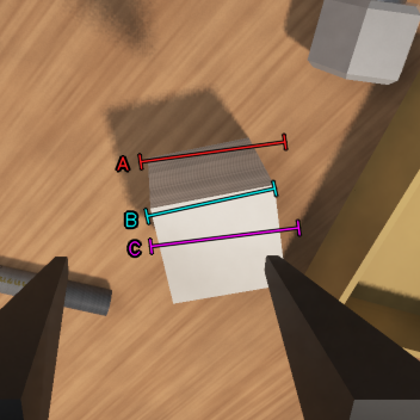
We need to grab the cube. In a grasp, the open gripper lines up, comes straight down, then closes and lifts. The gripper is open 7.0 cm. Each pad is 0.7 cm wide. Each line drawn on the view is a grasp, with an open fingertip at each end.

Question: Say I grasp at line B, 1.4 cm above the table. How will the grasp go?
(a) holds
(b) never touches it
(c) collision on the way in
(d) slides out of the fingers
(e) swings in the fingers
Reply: a
